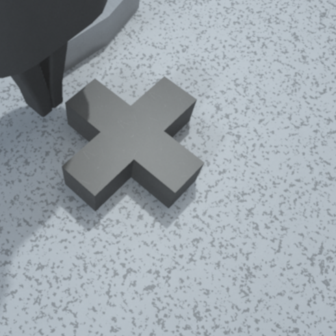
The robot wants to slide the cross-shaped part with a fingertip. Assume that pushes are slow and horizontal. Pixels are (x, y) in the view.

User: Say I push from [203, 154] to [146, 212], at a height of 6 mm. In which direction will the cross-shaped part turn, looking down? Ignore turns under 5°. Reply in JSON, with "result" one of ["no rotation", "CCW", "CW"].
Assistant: {"result": "CW"}
